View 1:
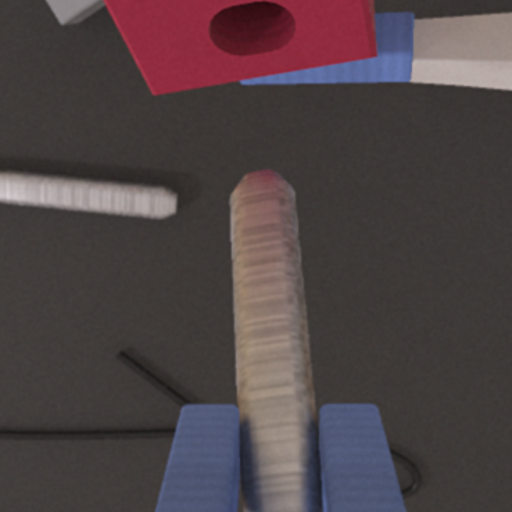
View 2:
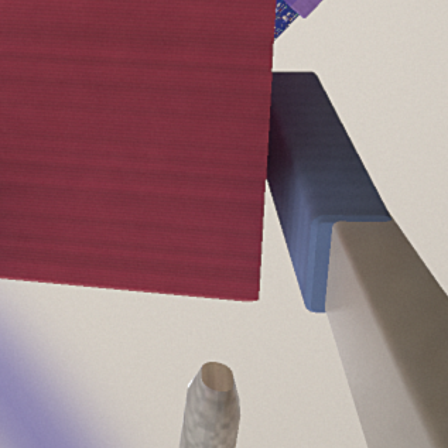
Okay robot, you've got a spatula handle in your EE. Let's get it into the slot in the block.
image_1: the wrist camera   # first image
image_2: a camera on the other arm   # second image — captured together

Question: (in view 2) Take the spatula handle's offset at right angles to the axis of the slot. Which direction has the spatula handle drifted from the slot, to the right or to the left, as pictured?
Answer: It has drifted to the right.
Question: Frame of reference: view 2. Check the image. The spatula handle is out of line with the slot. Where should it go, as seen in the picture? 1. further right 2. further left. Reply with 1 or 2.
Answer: 2
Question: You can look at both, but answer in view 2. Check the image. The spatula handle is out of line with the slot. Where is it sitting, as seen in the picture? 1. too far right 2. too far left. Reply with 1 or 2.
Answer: 1
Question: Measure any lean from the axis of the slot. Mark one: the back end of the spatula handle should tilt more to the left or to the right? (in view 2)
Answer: right
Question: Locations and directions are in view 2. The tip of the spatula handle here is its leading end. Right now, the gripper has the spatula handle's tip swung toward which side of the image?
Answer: Right
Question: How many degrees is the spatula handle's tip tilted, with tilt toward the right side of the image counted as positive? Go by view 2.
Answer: 6°
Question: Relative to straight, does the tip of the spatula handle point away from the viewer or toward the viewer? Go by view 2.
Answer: away
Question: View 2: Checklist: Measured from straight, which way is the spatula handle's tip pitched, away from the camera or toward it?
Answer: The tip is pitched 5° away from the camera.
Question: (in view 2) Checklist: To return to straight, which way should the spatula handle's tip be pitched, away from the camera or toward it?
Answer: The tip should be pitched 5° toward the camera.
